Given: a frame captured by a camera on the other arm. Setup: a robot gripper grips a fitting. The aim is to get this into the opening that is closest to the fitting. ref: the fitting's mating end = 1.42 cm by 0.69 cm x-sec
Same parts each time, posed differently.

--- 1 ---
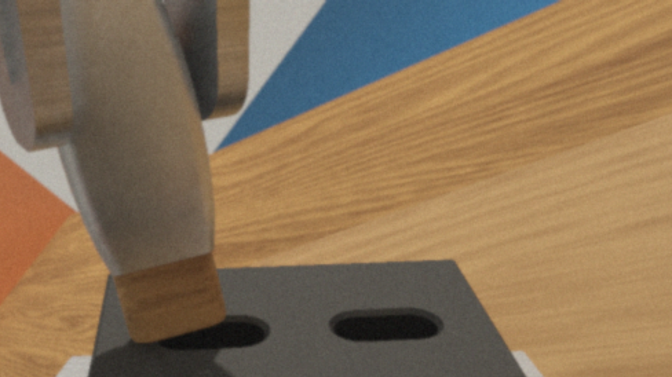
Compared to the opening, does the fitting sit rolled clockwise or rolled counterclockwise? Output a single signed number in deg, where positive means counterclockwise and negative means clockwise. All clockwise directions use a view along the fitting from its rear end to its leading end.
10.2

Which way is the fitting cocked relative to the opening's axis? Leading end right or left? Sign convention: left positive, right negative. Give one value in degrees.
-10.0

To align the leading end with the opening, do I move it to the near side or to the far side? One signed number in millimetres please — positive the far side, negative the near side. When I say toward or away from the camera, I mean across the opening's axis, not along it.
0.7

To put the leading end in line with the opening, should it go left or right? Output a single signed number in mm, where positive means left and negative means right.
-4.5

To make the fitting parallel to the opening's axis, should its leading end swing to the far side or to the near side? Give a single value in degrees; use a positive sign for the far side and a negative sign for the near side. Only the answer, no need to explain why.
11.0

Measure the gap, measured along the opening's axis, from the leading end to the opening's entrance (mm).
1.5 mm

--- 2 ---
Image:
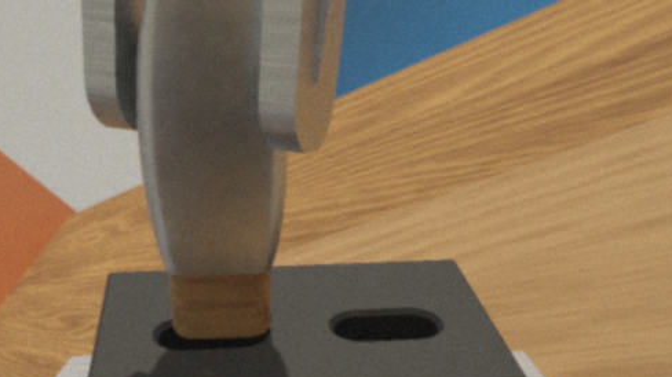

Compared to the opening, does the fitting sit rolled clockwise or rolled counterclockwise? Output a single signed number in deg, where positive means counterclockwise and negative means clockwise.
-1.5

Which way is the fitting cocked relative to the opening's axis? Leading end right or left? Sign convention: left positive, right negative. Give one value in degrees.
0.0

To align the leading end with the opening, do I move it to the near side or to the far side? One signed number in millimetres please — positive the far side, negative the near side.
-0.7

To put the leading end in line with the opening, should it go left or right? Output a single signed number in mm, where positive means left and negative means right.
1.6

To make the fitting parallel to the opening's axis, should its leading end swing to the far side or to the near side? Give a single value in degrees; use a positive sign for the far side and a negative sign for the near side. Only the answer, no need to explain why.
0.0

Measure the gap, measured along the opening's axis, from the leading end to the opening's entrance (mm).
0.4 mm

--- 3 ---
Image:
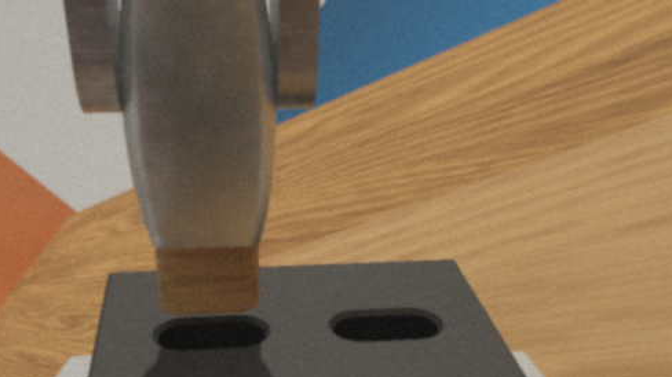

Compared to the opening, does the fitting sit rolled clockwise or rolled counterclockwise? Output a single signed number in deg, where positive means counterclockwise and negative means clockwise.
0.0

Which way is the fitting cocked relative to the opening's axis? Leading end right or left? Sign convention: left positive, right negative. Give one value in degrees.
0.0

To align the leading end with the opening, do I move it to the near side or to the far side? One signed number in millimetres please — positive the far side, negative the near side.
0.0

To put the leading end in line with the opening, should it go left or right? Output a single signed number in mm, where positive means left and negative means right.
0.0

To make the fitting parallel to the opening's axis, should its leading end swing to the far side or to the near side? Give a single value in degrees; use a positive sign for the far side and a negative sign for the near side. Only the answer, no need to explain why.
0.0

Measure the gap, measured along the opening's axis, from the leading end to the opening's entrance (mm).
4.7 mm

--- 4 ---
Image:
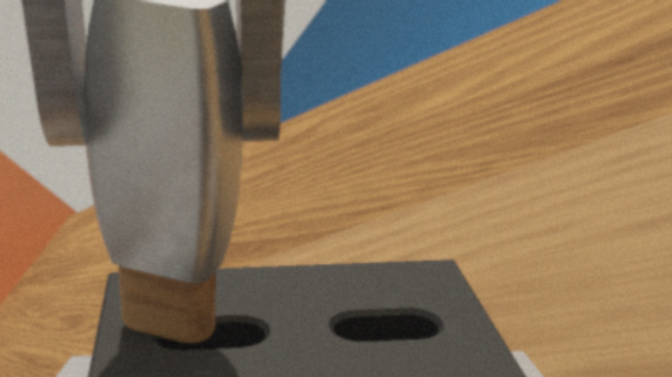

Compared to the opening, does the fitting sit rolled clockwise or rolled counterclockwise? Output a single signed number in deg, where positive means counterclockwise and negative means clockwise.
-25.1

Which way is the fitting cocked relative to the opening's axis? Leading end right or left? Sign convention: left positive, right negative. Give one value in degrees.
3.2

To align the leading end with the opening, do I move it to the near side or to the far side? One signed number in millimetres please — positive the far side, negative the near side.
-1.8

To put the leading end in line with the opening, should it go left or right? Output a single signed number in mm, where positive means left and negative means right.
-6.2

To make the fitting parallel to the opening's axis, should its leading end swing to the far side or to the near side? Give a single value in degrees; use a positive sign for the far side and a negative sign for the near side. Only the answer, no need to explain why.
-3.0

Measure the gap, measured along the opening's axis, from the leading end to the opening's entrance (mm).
0.7 mm
